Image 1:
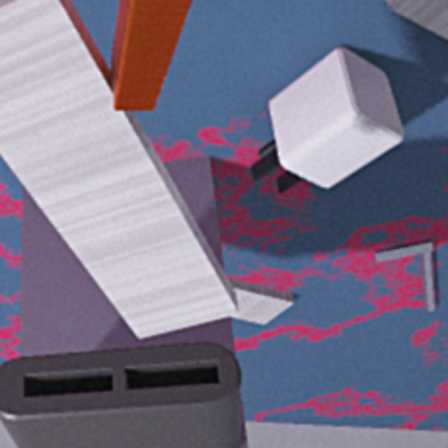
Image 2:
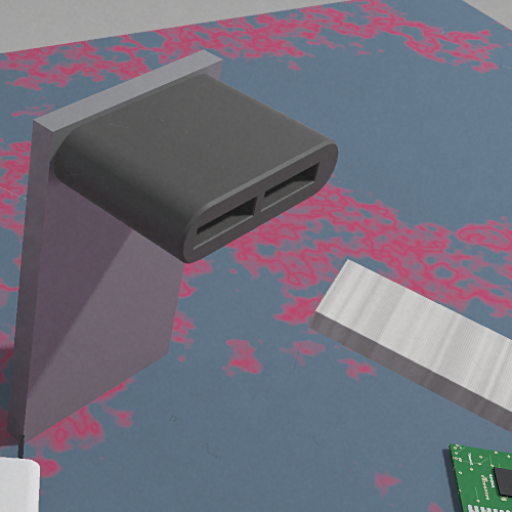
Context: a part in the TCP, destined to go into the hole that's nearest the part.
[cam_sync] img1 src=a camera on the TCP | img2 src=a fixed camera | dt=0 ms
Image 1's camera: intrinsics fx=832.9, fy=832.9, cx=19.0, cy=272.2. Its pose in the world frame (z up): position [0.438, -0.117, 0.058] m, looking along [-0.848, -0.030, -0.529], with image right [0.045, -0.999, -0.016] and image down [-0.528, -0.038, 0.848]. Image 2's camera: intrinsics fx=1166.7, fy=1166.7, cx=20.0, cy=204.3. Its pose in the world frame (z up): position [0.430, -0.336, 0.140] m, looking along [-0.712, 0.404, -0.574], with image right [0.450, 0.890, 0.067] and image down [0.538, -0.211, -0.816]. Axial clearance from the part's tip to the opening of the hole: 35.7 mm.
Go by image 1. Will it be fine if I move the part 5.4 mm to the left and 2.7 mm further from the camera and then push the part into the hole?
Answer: No. Swing the part's rear end 16.4 degrees to the right and 8.0 degrees nearer to the camera, pivoting on its tip. Then make that move, and push it straight in.
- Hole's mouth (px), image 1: (172, 374)
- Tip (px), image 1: (187, 316)
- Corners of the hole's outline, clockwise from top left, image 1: (126, 367), (217, 360), (219, 382), (127, 388)
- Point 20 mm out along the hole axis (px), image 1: (166, 340)
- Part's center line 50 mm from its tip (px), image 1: (92, 172)
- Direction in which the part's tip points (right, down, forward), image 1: [0.48, 0.57, 0.66]
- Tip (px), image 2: (327, 292)
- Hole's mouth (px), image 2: (226, 222)
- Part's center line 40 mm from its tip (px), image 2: (488, 373)
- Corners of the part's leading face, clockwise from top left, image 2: (347, 258), (339, 274), (307, 326), (314, 310)
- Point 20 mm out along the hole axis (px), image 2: (287, 259)
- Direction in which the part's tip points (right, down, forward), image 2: [-0.84, -0.44, 0.32]
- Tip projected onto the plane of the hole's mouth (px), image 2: (214, 221)
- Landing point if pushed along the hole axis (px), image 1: (194, 381)
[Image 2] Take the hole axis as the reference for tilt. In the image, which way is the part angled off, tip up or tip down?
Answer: Tip down
